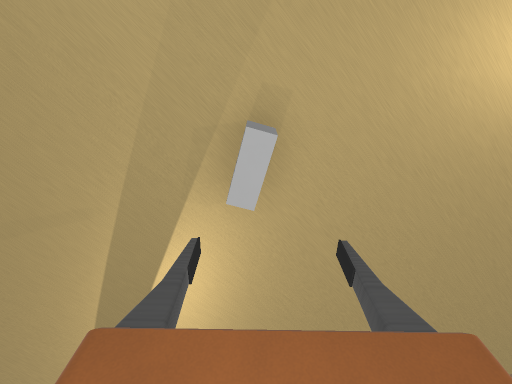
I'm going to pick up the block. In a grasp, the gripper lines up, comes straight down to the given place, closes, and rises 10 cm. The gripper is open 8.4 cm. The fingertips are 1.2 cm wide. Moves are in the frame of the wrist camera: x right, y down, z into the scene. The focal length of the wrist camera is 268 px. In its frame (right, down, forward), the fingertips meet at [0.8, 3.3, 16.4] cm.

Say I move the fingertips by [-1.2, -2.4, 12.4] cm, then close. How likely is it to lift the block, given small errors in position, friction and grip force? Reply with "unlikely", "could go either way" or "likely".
could go either way
